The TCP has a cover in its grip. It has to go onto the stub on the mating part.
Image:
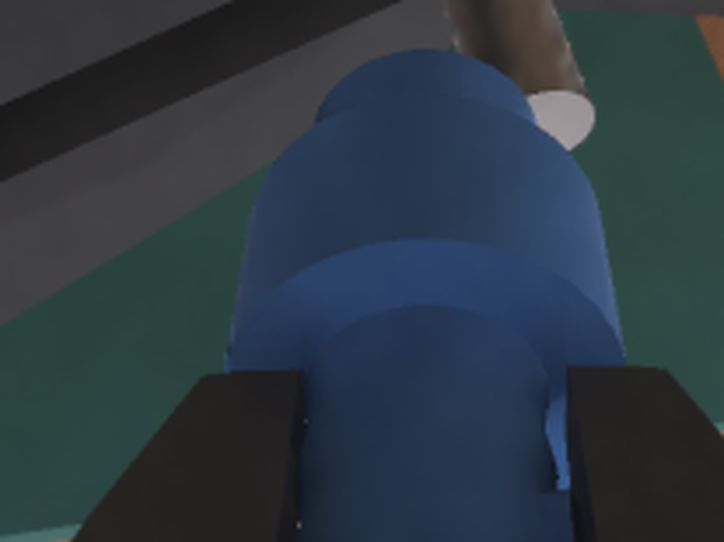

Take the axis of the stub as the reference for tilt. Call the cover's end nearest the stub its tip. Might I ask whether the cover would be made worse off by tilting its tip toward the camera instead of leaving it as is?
No

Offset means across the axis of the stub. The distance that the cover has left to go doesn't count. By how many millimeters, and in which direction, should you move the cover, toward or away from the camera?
9.0 mm away from the camera

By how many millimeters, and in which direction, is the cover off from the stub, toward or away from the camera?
9.0 mm toward the camera

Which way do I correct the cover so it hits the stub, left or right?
right

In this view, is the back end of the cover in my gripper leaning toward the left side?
Yes

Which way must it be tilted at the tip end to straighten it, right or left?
left
